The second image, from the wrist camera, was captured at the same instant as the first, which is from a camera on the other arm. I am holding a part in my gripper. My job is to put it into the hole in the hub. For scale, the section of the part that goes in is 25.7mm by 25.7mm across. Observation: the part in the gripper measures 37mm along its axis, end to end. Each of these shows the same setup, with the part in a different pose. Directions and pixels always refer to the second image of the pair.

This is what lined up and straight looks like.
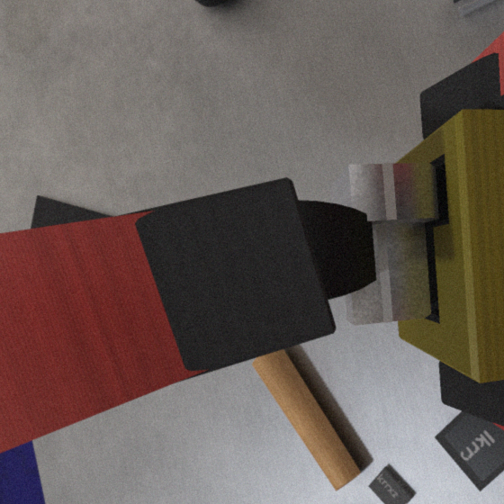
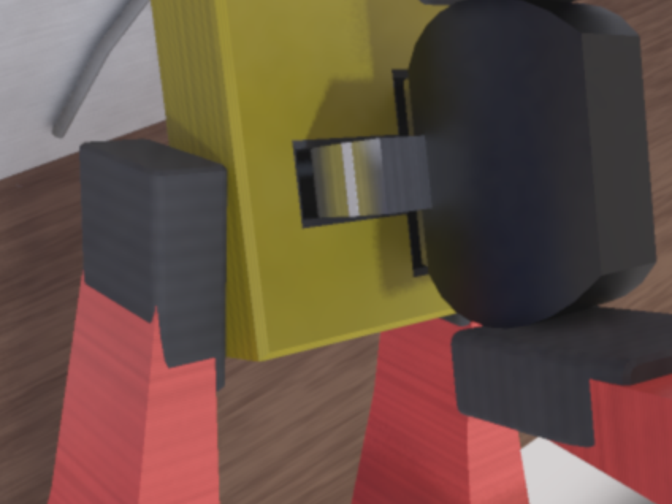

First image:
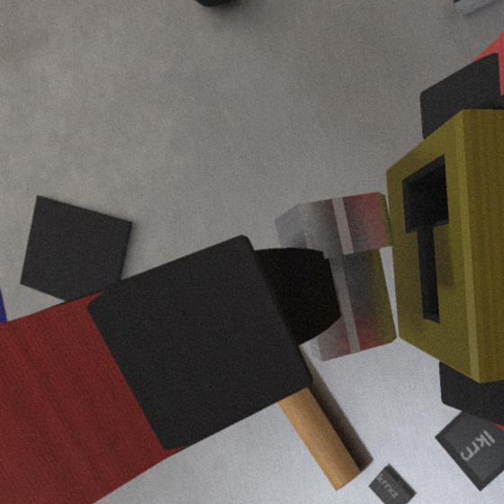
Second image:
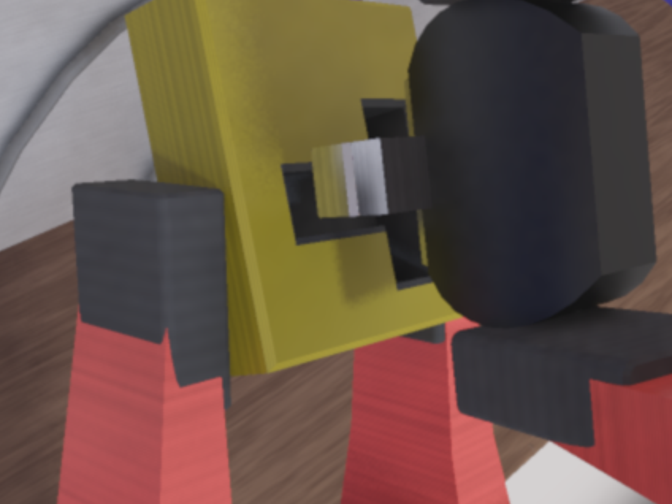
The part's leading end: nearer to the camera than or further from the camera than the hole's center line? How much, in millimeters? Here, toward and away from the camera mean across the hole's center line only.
nearer, 4 mm
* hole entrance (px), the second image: (364, 196)
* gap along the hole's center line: 9 mm

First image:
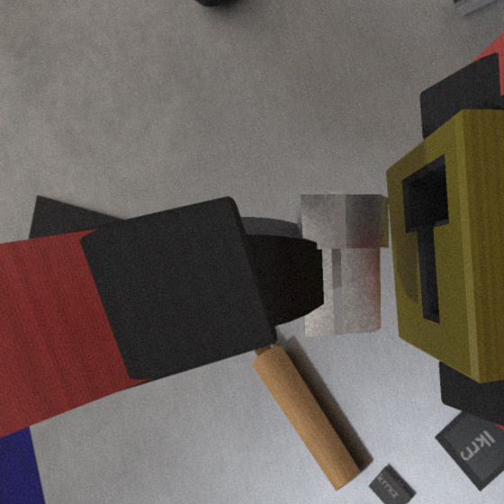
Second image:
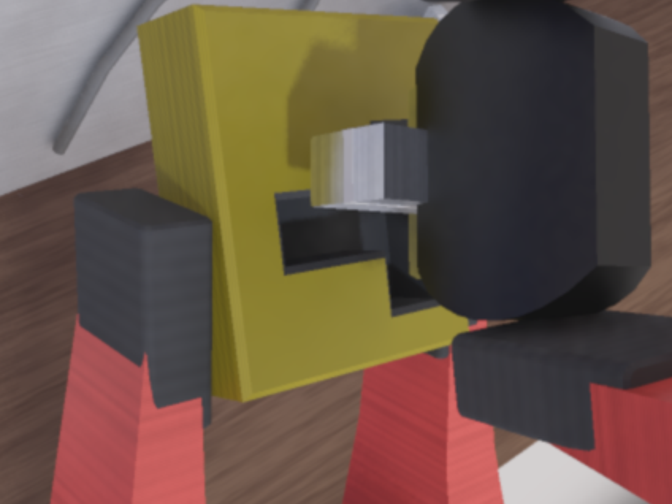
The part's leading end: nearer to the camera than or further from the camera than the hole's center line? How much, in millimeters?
nearer, 2 mm
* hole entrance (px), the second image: (364, 222)
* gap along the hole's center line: 8 mm

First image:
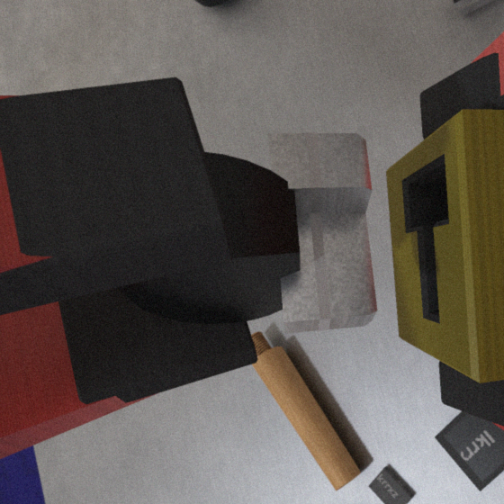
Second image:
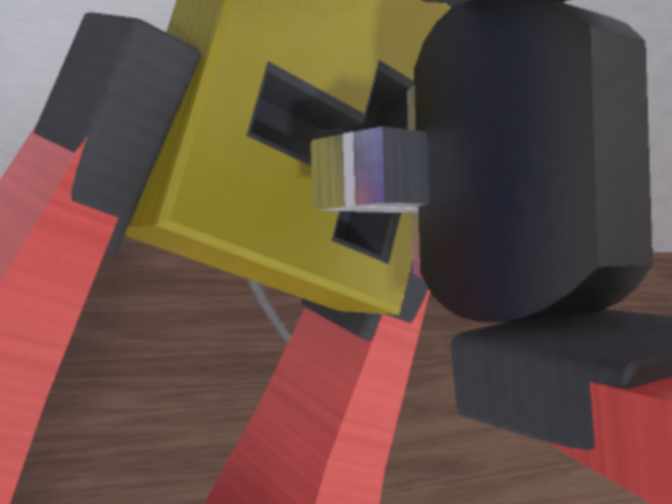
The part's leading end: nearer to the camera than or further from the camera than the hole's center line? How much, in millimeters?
nearer, 3 mm
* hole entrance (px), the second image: (339, 139)
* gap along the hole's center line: 12 mm

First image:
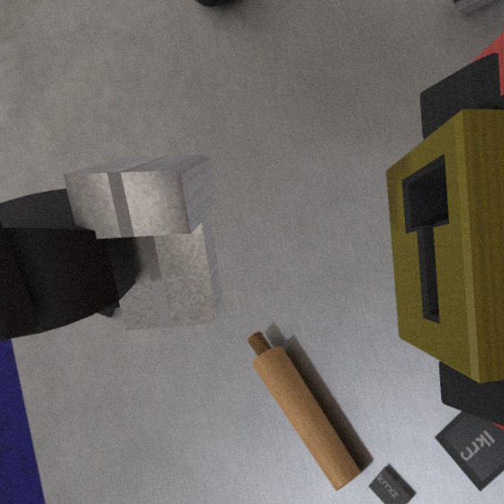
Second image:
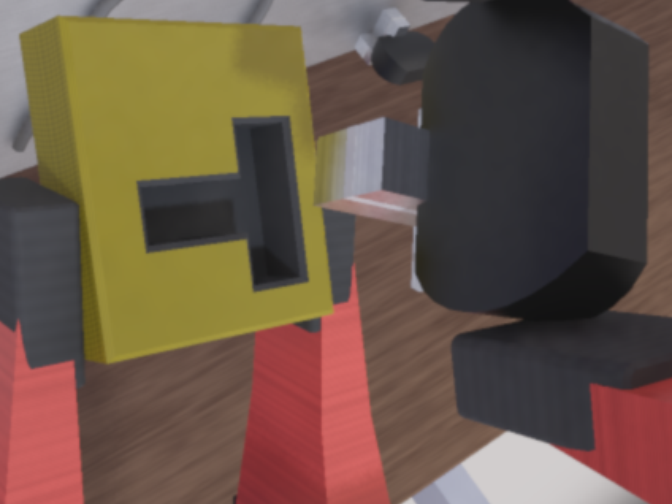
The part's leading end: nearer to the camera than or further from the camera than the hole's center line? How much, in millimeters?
further, 3 mm
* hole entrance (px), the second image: (225, 207)
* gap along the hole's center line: 37 mm

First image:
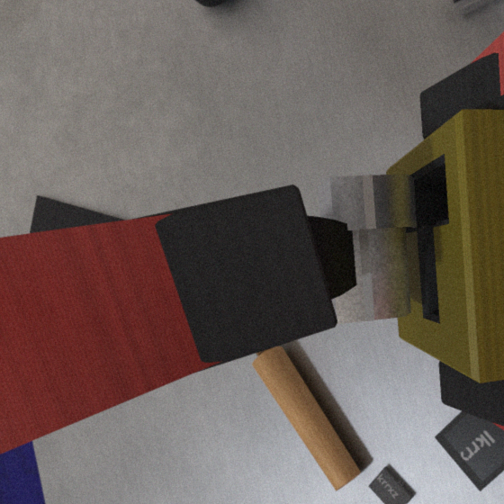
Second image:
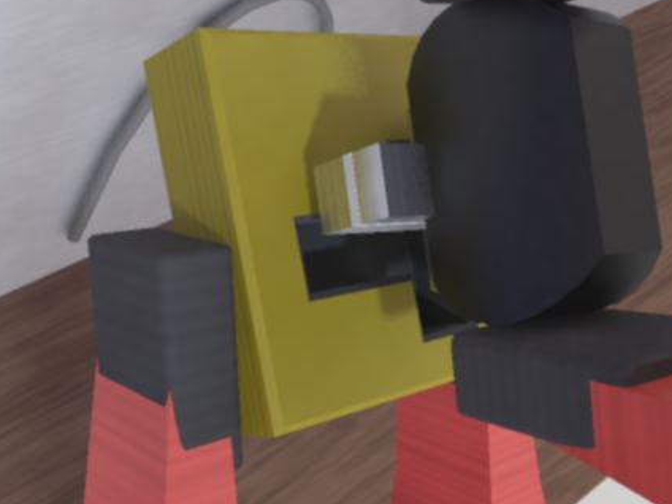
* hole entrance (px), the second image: (387, 244)
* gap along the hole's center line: 3 mm
